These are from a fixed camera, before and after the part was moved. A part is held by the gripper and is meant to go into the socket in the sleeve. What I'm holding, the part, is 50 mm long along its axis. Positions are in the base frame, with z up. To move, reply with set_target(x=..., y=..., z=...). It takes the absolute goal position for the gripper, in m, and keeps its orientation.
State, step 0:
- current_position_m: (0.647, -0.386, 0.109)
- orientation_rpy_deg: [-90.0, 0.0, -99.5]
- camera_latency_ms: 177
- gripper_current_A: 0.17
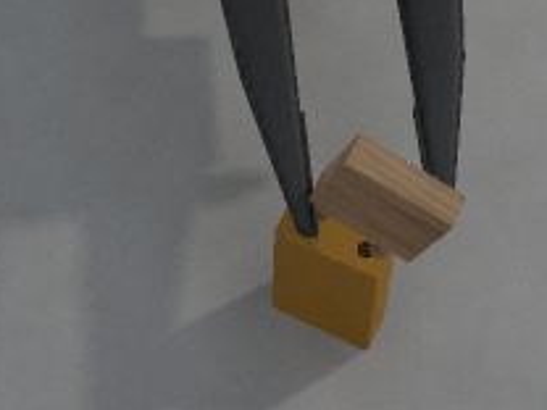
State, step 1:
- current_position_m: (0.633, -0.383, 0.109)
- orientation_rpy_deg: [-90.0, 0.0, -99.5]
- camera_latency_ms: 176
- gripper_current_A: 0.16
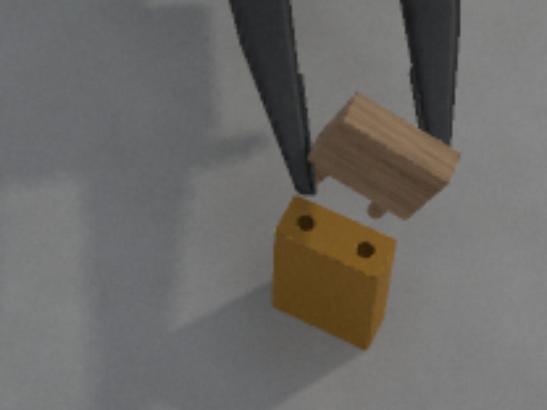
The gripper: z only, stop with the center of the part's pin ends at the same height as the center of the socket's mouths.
set_target(x=0.633, y=-0.383, z=0.076)
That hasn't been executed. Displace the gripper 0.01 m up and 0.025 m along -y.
set_target(x=0.633, y=-0.408, z=0.119)
